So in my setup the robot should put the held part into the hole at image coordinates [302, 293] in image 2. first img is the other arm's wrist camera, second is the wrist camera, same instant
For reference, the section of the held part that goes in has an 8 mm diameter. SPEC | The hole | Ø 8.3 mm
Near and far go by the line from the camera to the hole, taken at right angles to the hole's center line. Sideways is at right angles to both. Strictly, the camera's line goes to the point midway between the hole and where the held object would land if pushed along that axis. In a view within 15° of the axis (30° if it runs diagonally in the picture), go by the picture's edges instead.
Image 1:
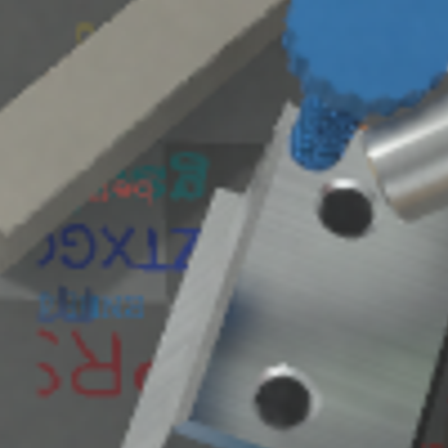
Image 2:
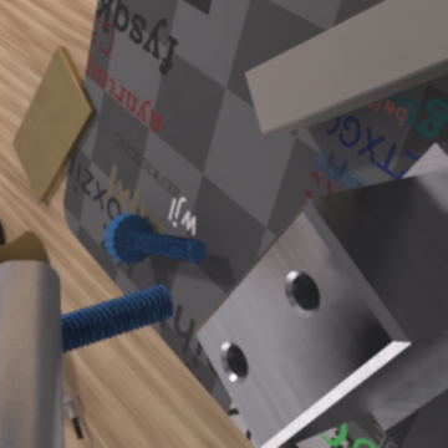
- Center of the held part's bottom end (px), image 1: (316, 145)
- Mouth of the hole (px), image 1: (348, 208)
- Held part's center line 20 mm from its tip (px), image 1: (340, 94)
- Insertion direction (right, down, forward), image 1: [-0.01, 0.33, 0.95]
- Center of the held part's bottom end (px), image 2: (165, 301)
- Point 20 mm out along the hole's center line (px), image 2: (232, 314)
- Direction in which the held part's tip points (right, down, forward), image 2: [0.93, -0.22, 0.31]
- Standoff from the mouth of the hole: 27.7 mm
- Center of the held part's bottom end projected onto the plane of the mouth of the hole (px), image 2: (261, 275)
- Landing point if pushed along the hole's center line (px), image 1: (272, 230)

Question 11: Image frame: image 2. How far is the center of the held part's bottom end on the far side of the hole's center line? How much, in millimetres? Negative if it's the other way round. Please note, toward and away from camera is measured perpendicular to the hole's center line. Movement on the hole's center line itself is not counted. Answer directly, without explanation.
11.0

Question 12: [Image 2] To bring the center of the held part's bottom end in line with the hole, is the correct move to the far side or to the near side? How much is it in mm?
11.0 mm to the near side

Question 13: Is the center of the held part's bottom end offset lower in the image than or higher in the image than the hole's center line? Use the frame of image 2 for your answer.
Higher

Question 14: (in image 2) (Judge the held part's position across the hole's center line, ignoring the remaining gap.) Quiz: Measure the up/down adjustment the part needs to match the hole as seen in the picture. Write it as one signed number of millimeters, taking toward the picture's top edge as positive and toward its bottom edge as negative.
-6.4 mm

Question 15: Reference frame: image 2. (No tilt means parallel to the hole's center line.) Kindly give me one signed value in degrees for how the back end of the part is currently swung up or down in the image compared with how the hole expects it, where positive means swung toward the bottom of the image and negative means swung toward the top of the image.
+2°

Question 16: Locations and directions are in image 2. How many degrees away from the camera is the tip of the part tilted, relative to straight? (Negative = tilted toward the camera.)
-11°

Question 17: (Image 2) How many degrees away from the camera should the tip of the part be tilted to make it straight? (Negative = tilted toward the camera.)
11°

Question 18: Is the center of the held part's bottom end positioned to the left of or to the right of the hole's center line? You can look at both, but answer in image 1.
Left

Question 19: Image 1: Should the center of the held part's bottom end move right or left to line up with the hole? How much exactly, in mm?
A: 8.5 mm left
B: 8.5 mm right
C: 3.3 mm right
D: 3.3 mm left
B

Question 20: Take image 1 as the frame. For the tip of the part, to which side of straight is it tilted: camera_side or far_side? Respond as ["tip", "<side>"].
["tip", "far_side"]

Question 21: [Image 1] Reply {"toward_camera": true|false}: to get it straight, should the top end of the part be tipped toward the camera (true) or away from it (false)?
{"toward_camera": false}

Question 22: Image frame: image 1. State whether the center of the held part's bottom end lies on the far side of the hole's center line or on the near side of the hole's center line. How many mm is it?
9.5 mm to the near side

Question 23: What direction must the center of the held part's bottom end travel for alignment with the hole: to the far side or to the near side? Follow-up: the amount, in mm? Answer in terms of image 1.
9.5 mm to the far side
